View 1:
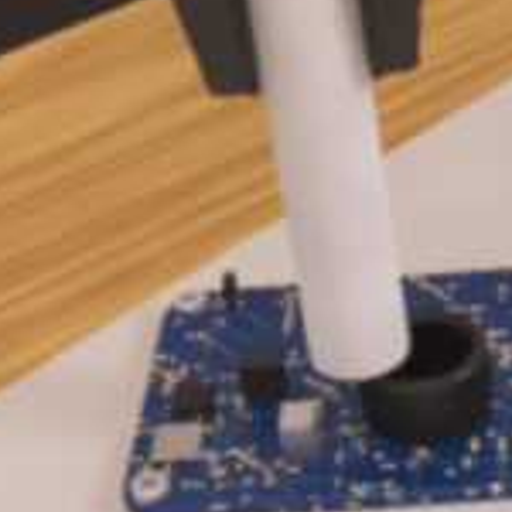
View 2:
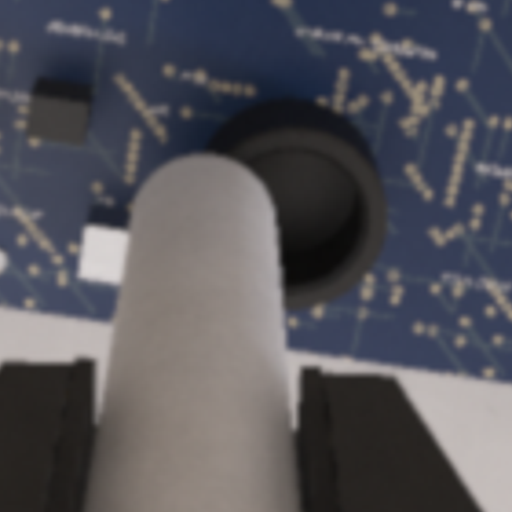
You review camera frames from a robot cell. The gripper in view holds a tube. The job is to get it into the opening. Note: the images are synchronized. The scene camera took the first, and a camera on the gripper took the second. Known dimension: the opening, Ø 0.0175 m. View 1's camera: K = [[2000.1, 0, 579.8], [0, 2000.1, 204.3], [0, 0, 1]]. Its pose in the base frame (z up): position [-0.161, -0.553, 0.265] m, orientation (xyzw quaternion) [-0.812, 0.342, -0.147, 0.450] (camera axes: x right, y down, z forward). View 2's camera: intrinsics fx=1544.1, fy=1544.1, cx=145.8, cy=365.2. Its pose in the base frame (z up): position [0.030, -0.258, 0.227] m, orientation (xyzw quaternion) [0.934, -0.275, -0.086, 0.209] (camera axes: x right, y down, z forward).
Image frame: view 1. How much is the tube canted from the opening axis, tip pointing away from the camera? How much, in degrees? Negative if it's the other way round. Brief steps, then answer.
If it were straight, the tube would be seen about 53° from end-on
It's seen about 54° from end-on
Its tail end leans 54 - 53 = 1° away from the camera, so its tip points towards the camera
Answer: -1
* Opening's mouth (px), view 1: [420, 346]
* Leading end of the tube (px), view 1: [359, 349]
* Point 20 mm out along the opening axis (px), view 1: [407, 254]
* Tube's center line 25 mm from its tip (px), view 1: [340, 231]
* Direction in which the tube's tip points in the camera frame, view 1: [0.07, 0.84, 0.54]
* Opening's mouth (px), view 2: [290, 223]
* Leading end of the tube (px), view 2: [202, 224]
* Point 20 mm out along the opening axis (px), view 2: [297, 287]
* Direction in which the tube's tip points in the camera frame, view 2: [0.04, -0.42, 0.91]
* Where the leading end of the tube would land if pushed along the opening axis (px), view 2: [202, 219]
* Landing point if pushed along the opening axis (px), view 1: [360, 355]
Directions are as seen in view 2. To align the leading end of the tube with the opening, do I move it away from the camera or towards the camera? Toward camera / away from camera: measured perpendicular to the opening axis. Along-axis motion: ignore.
Away
